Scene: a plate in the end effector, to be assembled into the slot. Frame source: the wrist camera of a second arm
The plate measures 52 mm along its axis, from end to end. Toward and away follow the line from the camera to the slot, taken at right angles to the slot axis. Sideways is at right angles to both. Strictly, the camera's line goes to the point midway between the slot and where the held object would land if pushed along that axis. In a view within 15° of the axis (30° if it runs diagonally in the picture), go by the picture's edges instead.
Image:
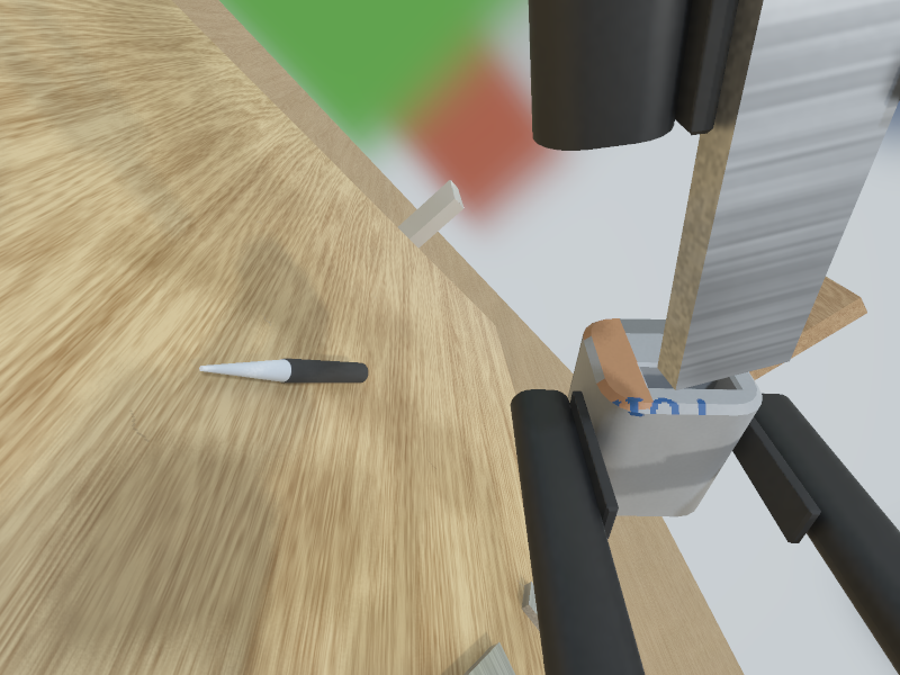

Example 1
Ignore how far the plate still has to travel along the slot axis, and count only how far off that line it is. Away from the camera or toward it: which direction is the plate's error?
Toward the camera.

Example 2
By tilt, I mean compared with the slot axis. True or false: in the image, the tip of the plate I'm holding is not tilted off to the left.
True

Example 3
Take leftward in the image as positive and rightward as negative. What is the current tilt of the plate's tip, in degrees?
-7°

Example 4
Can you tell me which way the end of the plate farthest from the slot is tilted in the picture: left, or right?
Left

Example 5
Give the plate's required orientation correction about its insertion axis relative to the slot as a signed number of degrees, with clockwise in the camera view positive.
12°

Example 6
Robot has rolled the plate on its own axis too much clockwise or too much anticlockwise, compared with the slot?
anticlockwise

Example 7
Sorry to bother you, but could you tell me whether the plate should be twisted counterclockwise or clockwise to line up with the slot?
Clockwise

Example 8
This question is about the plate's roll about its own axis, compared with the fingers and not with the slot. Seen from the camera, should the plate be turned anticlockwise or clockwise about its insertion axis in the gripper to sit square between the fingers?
Clockwise

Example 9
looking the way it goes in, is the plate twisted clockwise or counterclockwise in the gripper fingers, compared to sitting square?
counterclockwise

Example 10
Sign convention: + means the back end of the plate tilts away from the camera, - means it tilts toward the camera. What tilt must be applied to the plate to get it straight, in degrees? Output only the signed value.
+5

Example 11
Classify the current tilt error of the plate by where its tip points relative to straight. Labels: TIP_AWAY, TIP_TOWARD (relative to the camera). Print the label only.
TIP_AWAY

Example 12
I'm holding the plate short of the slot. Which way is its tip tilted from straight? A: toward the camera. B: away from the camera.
B
